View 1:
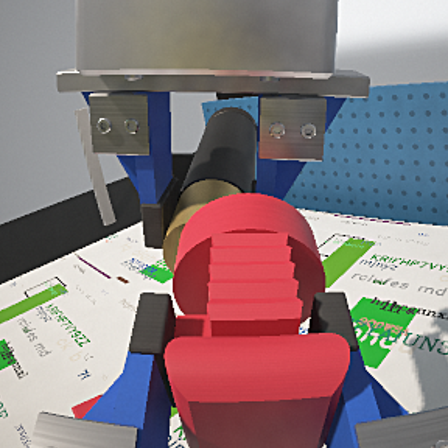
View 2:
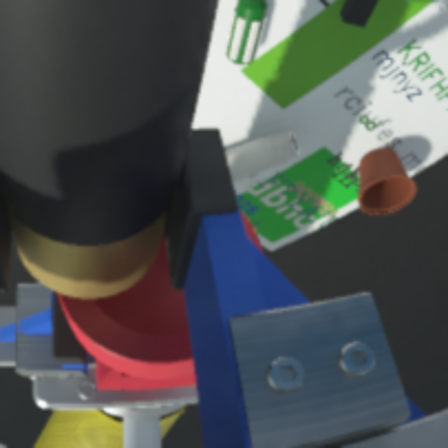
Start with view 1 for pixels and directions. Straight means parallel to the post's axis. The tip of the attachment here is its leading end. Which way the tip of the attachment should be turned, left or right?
It should be turned to the right.
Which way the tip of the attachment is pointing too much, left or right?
It points too much to the left.
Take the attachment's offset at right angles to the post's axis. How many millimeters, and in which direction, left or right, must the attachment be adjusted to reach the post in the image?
11.6 mm, left
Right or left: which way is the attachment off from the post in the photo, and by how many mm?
Right, 11.6 mm
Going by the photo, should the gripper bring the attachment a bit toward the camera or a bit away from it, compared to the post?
A bit away from the camera, 7.1 mm.
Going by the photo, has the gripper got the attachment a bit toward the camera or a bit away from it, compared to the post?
A bit toward the camera, 7.1 mm.
